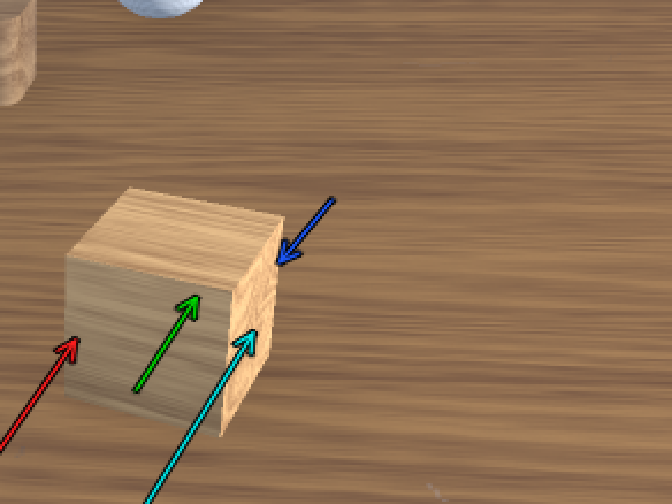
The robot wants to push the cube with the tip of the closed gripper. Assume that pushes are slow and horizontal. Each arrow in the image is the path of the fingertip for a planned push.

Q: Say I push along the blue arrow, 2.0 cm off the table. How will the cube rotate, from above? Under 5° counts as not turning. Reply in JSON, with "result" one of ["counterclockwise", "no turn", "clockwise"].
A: {"result": "clockwise"}
